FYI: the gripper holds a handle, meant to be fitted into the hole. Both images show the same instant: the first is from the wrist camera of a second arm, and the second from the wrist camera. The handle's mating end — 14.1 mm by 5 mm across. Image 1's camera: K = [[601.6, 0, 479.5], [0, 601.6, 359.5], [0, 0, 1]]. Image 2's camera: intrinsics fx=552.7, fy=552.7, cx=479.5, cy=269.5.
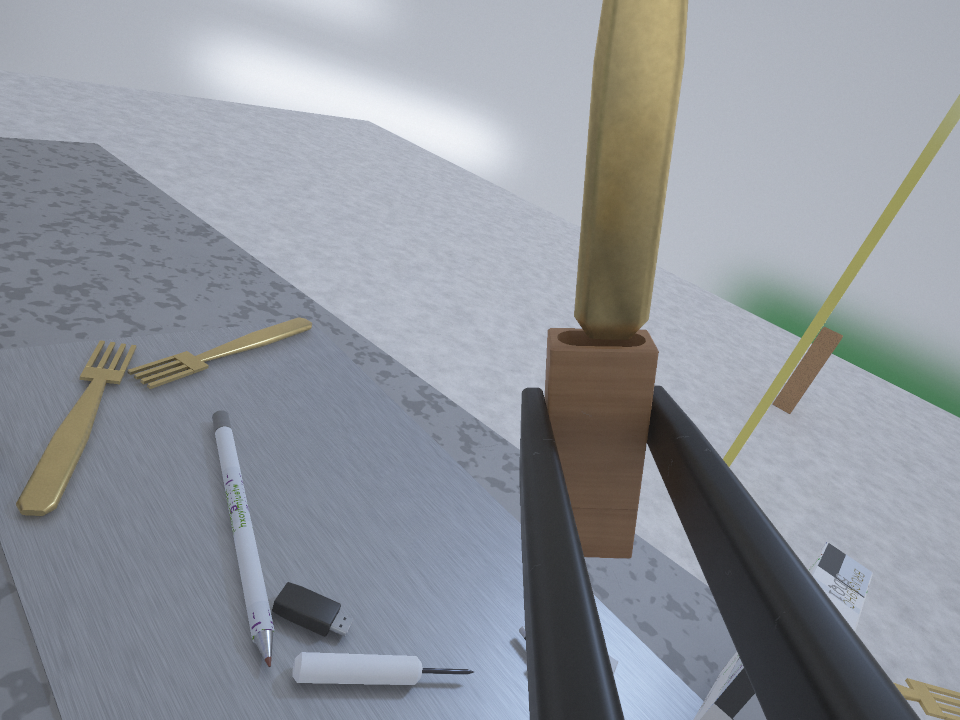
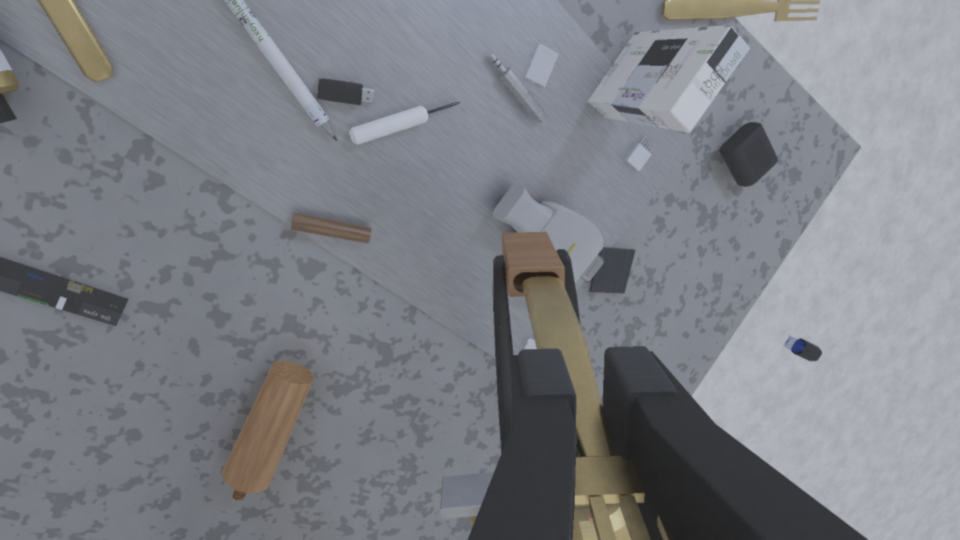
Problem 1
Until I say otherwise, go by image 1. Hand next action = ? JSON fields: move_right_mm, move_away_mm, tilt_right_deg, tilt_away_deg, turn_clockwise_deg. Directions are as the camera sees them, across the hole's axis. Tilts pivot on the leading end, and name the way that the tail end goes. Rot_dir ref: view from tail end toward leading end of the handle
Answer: {"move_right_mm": -1.5, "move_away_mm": -0.9, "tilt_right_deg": -1, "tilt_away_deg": 2, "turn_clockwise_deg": 0}
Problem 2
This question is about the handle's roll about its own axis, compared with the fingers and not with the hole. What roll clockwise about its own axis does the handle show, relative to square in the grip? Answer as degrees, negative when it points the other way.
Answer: 0
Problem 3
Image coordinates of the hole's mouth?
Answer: (601, 338)
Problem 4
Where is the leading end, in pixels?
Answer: (609, 336)
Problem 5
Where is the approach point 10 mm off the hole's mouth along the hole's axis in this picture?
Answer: (605, 288)
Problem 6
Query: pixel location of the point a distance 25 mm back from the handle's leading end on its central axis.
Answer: (623, 205)
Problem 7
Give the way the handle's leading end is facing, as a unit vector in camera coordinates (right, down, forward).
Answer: [0.00, 0.89, 0.45]
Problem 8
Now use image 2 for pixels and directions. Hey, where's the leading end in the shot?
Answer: (541, 280)
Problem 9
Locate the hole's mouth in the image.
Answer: (536, 282)
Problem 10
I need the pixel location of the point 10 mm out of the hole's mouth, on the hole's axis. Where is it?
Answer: (539, 292)
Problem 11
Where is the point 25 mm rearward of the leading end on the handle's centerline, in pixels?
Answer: (550, 310)
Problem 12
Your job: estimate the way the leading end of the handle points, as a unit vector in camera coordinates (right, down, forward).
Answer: [-0.02, -0.35, 0.94]
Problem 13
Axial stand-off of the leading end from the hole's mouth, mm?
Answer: 0.2 mm
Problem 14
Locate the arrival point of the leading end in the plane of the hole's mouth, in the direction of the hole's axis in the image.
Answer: (540, 280)
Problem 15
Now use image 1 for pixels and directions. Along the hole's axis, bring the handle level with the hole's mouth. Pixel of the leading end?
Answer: (609, 337)
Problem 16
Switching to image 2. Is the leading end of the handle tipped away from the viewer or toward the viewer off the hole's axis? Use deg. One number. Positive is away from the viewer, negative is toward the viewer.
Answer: -2
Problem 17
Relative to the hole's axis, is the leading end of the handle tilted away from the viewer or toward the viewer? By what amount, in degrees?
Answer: Toward, 2°
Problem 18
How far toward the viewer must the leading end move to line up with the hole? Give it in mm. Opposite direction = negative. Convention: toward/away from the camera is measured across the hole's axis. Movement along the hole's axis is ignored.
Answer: -0.2
